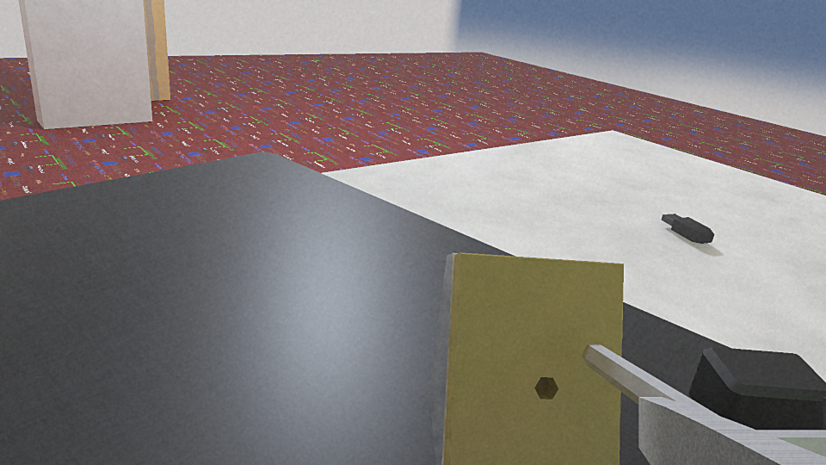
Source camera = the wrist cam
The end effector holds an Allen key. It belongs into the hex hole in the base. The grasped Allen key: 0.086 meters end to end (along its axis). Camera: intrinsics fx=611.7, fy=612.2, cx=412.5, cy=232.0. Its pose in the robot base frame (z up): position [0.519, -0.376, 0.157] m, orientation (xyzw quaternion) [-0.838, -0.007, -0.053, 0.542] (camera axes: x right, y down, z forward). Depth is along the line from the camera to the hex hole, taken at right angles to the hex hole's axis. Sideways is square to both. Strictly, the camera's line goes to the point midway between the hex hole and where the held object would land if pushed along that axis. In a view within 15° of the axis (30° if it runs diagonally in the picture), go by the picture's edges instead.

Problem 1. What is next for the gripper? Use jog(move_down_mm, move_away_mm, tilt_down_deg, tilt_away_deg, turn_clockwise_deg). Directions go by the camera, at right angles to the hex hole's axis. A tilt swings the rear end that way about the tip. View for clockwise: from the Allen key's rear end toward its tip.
jog(14.5, -6.4, -7, 3, 4)
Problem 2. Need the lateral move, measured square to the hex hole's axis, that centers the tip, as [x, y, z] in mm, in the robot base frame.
[-10.2, -6.1, -10.4]
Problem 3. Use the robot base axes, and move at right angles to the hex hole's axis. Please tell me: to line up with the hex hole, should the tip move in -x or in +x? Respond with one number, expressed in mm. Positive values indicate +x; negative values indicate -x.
-10.2
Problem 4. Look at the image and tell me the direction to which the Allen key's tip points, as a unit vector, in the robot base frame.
[0.08, 0.91, -0.41]
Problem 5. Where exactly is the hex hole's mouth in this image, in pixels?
(546, 388)
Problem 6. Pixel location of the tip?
(593, 354)
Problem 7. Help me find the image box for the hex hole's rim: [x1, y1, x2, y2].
[535, 377, 558, 399]
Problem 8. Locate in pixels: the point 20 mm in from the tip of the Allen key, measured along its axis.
(615, 369)
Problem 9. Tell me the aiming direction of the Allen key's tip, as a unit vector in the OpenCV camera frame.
[0.00, 0.00, 1.00]
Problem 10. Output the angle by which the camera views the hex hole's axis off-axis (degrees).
19
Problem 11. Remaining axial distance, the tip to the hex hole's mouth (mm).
11.6 mm
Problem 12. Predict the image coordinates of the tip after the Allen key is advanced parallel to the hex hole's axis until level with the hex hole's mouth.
(579, 351)
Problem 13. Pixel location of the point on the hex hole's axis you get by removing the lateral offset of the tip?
(558, 394)
